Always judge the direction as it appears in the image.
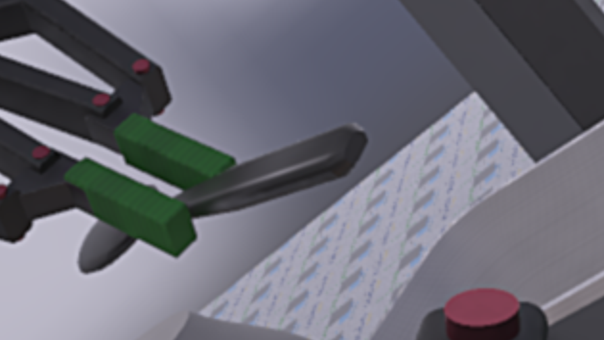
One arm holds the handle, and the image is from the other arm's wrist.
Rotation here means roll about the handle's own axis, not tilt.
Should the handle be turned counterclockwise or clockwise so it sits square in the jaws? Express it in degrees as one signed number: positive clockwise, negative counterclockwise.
16
